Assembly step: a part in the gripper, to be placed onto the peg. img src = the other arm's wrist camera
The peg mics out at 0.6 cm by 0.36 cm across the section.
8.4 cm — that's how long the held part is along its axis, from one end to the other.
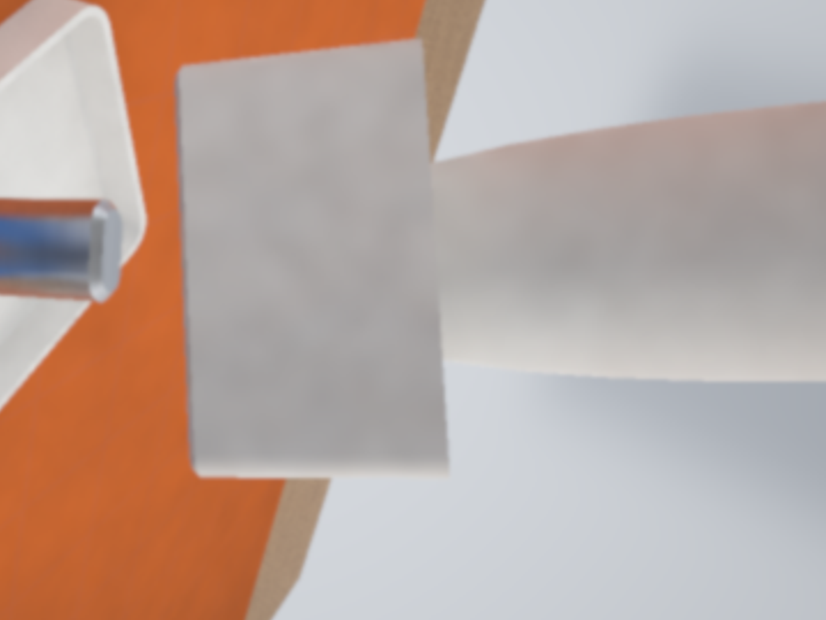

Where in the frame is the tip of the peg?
[112, 250]
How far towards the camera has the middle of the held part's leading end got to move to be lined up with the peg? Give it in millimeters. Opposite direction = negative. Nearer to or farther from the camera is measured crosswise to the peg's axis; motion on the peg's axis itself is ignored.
-3.6
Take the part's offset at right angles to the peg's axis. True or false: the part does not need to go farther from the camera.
False
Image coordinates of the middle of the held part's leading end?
[220, 272]
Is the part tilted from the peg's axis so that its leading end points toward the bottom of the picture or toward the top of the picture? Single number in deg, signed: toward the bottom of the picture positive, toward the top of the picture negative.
+5
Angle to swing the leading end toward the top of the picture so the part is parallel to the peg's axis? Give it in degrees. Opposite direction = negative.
+5
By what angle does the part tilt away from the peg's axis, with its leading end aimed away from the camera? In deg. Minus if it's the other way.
-6
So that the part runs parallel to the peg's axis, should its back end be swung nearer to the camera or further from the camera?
nearer
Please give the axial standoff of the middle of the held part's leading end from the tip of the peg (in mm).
8.0 mm
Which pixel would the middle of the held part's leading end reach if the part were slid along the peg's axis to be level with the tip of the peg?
[81, 266]
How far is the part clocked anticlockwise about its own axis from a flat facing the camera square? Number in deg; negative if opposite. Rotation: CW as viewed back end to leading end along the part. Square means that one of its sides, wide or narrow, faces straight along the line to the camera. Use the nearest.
-3
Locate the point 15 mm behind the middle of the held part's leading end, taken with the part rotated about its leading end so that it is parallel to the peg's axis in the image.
[536, 287]
